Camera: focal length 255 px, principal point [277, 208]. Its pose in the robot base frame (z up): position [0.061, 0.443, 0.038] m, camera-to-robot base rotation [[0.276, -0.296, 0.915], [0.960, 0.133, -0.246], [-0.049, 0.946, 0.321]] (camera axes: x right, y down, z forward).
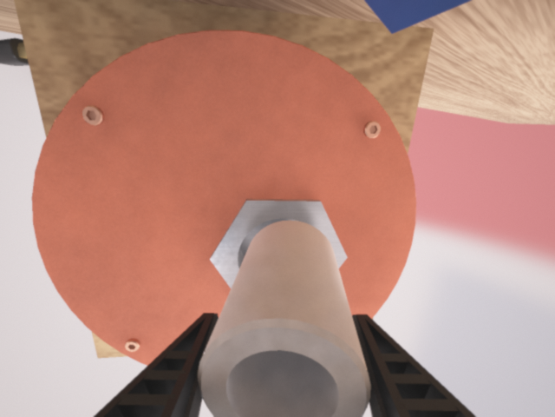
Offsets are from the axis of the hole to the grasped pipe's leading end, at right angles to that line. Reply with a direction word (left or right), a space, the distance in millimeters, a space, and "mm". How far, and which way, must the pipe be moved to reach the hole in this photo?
left 3.0 mm

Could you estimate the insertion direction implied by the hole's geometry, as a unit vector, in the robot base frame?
[0.92, -0.38, 0.00]

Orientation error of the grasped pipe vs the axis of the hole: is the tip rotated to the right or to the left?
Right

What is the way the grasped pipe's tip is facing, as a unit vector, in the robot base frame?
[0.98, -0.20, 0.02]

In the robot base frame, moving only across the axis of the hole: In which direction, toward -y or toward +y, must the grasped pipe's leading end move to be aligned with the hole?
-y

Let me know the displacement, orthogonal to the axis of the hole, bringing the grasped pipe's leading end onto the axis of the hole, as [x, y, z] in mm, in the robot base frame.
[-0.6, -1.5, 5.0]

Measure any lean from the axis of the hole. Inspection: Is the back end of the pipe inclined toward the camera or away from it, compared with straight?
The back end is inclined 4° toward the camera.

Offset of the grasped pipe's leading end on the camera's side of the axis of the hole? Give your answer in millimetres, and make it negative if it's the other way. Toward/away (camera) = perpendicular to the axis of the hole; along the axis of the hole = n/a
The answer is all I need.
4.2
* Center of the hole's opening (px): [280, 258]
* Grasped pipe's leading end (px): [290, 261]
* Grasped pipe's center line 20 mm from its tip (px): [287, 297]
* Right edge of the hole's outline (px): [321, 246]
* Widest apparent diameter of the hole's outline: 85 px
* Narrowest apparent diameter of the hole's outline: 75 px
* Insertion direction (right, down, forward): [-0.11, -0.32, 0.94]
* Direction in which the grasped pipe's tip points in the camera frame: [0.08, -0.30, 0.95]
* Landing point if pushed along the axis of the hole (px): [285, 247]
